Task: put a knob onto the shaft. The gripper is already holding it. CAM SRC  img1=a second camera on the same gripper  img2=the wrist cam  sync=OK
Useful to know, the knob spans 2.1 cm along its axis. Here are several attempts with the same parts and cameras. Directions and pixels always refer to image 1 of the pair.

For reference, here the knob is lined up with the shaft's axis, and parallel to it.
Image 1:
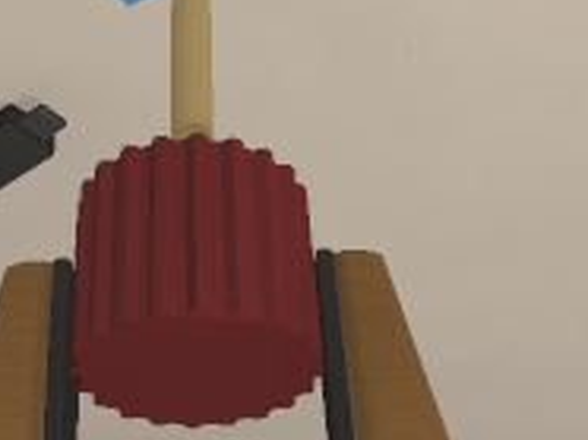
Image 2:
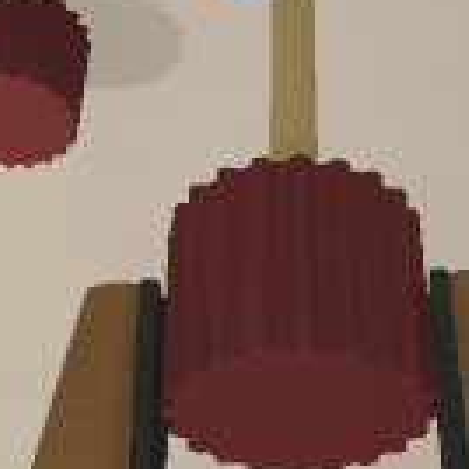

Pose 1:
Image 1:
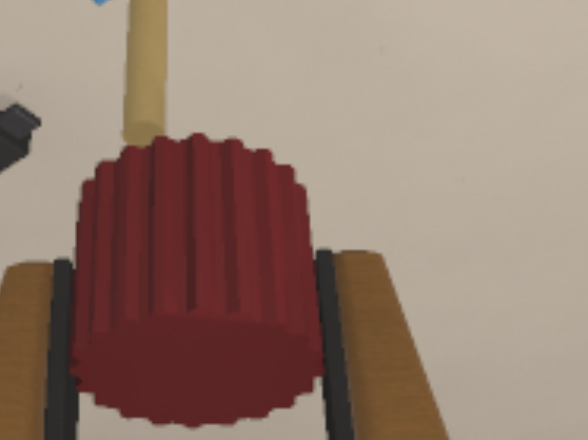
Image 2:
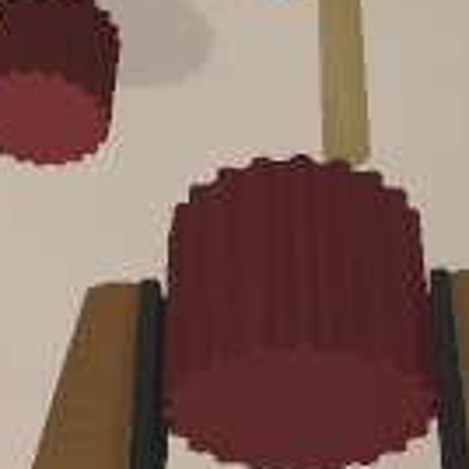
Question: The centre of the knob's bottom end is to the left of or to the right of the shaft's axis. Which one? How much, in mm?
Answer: 5.7 mm right
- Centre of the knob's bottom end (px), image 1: [193, 207]
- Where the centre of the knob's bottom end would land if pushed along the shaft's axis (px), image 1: [192, 135]
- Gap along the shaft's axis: 10.7 mm

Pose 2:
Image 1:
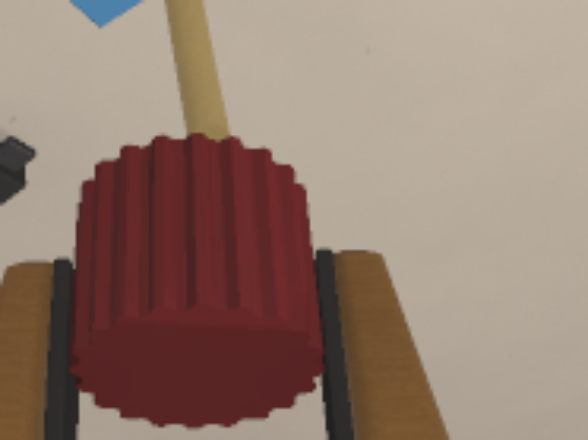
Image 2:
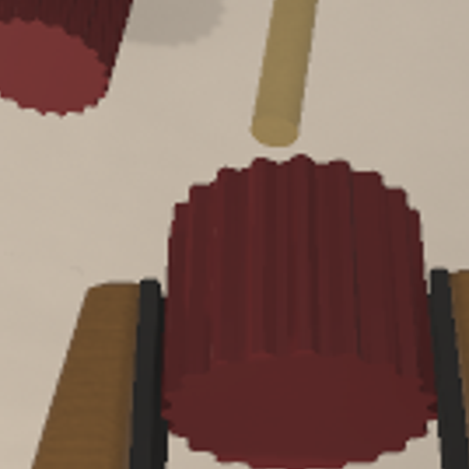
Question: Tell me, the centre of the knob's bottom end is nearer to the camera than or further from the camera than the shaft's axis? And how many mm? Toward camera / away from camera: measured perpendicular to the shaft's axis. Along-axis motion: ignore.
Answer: 2.1 mm nearer
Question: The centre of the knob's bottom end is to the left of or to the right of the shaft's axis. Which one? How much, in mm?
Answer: 3.3 mm left
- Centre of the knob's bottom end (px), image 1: [192, 208]
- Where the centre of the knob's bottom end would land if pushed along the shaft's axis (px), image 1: [179, 132]
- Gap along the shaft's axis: 11.6 mm
